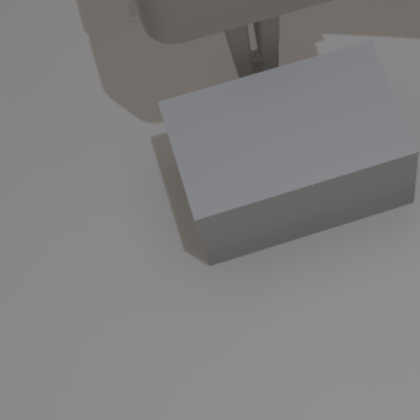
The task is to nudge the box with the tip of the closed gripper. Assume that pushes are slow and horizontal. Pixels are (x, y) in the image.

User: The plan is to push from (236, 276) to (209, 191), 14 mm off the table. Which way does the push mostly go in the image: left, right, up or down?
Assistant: up

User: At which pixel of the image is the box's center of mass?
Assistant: (289, 153)

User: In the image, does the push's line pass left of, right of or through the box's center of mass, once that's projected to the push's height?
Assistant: Left of it

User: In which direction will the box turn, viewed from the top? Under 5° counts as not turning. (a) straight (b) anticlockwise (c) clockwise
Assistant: c
